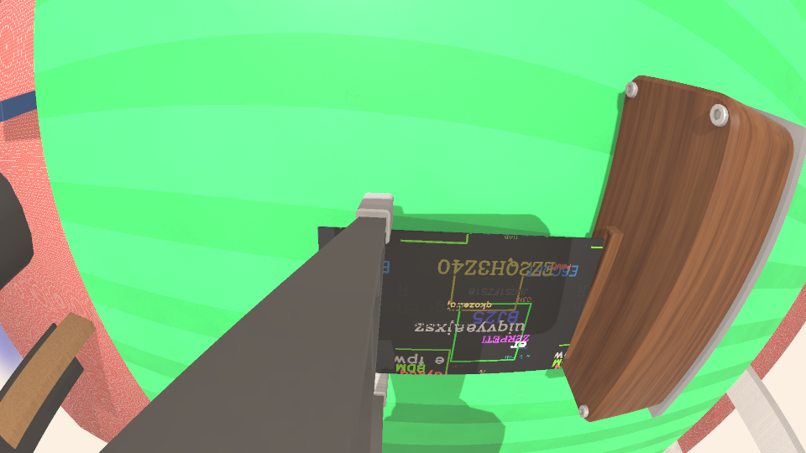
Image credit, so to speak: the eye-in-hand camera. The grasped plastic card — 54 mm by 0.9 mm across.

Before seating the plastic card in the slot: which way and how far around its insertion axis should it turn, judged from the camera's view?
clockwise 7°

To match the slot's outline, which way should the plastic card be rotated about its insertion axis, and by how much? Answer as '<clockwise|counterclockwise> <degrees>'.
clockwise 7

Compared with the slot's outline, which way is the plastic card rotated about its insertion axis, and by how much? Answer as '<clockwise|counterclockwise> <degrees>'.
counterclockwise 7

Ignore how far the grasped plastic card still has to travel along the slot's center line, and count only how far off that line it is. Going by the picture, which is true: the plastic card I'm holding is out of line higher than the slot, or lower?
lower

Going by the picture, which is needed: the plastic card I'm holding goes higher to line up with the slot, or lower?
higher

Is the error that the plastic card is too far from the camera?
No

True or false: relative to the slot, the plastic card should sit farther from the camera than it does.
True

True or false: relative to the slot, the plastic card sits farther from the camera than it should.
False
